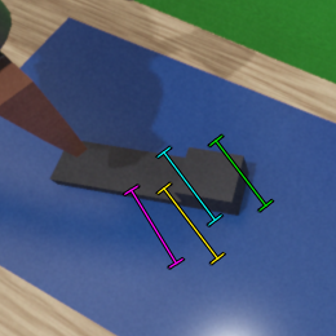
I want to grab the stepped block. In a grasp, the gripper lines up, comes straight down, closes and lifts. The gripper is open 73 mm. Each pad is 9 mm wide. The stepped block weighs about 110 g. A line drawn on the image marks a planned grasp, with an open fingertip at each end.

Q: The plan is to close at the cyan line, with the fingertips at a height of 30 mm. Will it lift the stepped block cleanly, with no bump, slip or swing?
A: No.
